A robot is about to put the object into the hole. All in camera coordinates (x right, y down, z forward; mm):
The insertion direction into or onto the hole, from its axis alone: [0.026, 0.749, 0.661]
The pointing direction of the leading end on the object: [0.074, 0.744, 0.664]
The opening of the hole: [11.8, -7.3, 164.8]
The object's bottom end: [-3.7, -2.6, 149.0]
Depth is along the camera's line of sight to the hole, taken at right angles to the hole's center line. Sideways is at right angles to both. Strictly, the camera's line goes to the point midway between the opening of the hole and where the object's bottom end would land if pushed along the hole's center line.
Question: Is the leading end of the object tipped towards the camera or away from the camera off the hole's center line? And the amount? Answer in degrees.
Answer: 0°

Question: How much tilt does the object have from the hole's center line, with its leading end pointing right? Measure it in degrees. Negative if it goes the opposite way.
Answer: 3

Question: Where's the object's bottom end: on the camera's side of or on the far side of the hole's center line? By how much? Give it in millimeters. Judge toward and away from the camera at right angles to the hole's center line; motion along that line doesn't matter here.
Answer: 15.1 mm to the camera's side

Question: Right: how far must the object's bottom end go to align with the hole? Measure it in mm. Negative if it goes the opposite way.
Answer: 15.2
